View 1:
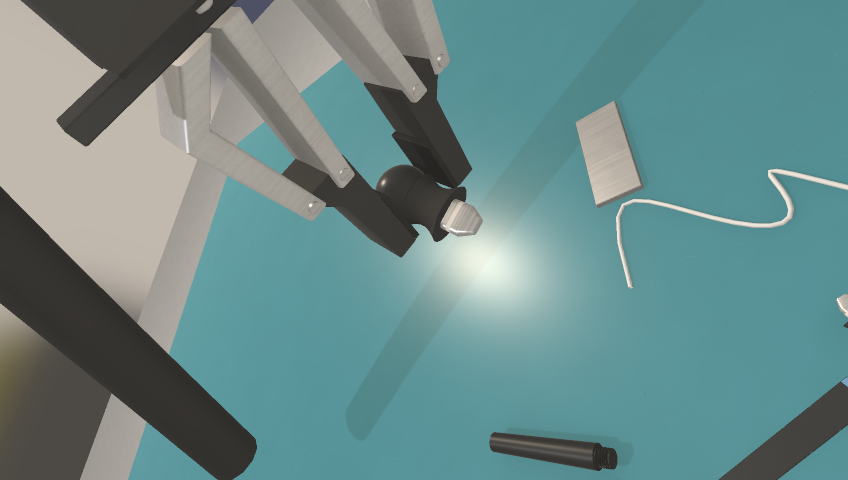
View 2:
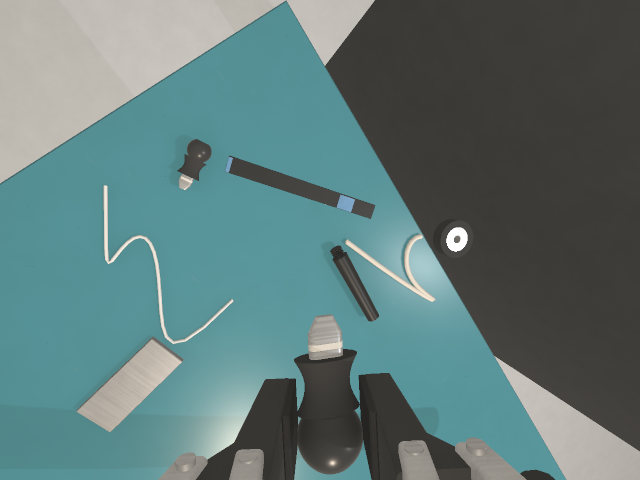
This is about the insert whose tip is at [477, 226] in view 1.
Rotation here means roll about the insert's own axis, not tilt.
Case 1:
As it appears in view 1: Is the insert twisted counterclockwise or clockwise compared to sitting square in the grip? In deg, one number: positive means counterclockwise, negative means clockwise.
+14.4

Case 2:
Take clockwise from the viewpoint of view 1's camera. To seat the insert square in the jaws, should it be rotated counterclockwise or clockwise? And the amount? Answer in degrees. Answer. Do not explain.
14.4 deg clockwise

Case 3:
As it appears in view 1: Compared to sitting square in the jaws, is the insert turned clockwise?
No

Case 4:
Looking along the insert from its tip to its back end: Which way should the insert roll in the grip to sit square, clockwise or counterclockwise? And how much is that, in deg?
14.4 deg clockwise
